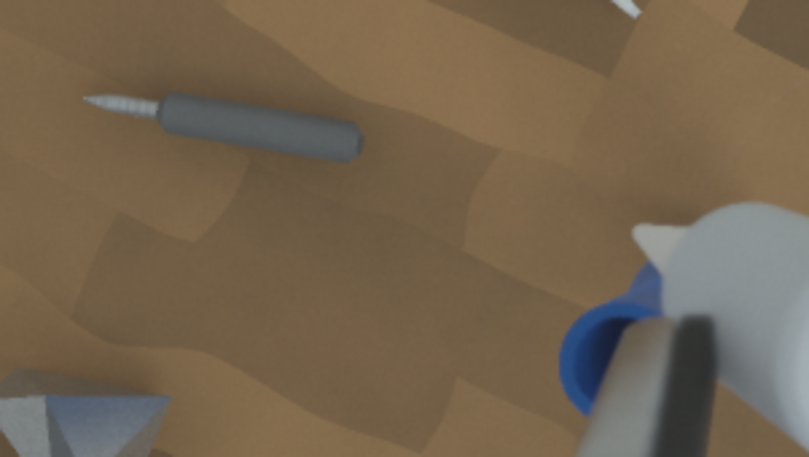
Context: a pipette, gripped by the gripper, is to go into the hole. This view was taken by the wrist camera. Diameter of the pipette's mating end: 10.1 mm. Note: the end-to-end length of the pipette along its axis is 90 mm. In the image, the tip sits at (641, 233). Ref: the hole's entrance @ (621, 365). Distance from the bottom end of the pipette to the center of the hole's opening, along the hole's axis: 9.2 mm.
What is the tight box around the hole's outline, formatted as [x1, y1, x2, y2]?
[573, 316, 670, 413]
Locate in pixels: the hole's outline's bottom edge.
(622, 413)
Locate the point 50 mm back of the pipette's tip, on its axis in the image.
(748, 290)
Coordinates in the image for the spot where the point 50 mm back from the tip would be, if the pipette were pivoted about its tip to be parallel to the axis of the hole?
(557, 256)
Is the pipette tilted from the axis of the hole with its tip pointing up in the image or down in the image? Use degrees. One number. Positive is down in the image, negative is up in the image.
-3.5
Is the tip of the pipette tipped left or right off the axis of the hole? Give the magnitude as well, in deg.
Left, 18.5°
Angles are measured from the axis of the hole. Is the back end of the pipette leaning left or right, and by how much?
Right, 18.5°
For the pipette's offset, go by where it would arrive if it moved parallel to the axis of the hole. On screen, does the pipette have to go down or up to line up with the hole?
Down
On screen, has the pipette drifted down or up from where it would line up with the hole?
Up
